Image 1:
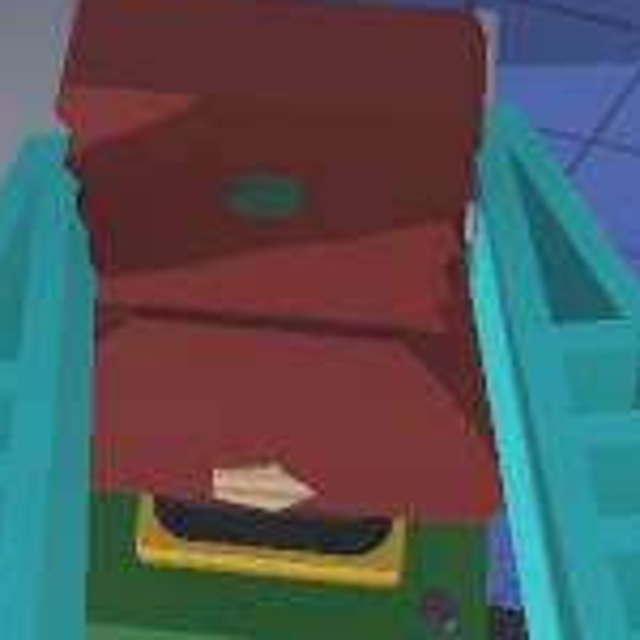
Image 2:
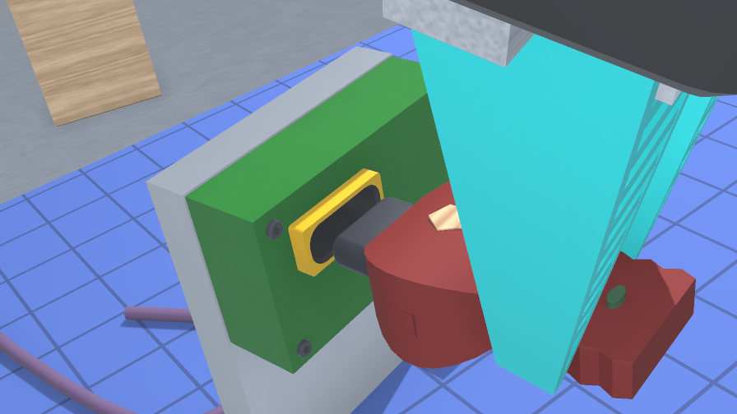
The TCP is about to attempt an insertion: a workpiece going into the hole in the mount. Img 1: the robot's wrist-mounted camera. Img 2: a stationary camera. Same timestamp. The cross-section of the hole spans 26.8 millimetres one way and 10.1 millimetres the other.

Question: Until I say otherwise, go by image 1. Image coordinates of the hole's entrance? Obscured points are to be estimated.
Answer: (273, 500)
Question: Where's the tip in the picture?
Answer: (273, 480)
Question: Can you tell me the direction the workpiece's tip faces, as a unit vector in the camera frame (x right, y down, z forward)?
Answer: [0.01, 0.53, 0.85]
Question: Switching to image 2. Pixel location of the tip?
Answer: (363, 229)
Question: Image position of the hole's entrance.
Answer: (346, 223)
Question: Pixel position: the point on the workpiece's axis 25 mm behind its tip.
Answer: (440, 257)
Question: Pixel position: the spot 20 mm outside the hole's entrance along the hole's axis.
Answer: (406, 244)
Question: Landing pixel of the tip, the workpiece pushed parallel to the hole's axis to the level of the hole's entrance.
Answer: (347, 223)
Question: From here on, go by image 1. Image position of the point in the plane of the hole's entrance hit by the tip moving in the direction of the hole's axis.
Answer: (273, 499)
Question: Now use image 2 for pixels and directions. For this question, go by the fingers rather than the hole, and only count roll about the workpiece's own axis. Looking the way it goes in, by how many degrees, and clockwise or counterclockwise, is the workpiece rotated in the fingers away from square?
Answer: It's rotated 9° clockwise away from square.
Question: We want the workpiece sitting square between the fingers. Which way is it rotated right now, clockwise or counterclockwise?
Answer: Right now it's rotated clockwise, by 9°.
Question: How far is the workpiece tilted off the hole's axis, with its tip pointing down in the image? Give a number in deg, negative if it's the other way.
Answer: 0
